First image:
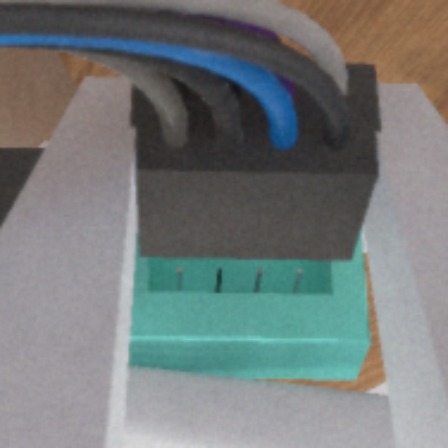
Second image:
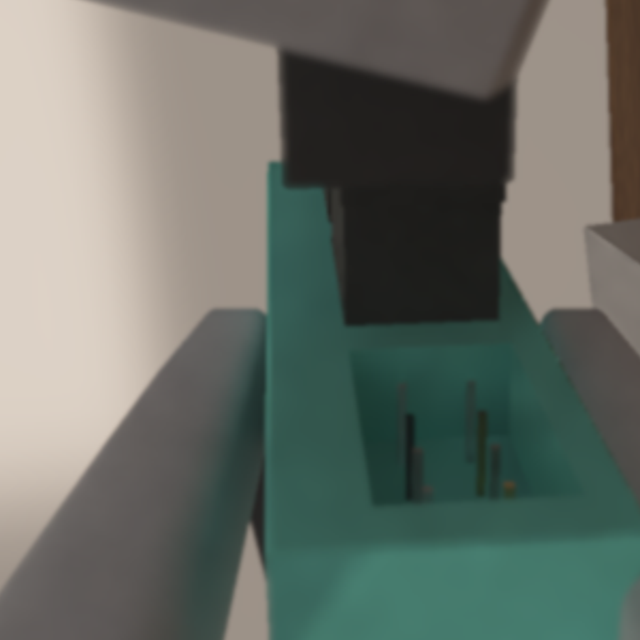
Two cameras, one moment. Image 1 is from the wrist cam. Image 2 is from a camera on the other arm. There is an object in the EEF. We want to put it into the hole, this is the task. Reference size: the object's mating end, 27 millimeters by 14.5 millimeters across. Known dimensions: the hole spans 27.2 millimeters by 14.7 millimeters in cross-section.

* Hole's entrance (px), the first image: (240, 247)
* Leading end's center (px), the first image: (244, 209)
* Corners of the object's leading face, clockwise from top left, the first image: (143, 160), (344, 163), (351, 262), (139, 258)
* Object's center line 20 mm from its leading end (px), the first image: (254, 128)
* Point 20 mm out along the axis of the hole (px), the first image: (247, 182)
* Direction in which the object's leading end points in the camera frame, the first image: [-0.03, 0.56, 0.83]
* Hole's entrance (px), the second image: (451, 413)
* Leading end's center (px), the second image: (381, 138)
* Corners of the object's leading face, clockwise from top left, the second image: (279, 103), (453, 99), (513, 183), (283, 190)
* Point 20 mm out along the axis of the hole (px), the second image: (454, 167)
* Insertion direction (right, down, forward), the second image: [0.00, 0.94, 0.34]
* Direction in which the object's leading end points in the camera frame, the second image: [0.00, 0.94, 0.33]
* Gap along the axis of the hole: 22 mm
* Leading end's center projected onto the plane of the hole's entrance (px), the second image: (383, 413)
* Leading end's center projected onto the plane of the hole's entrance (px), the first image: (236, 280)
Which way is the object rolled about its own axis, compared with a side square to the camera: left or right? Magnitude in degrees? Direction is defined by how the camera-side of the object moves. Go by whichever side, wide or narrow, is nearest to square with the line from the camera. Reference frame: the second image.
Right, 5°
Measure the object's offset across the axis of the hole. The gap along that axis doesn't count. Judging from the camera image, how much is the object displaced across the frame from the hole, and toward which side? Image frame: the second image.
5 mm toward the left
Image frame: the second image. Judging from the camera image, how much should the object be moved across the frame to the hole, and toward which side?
5 mm toward the right
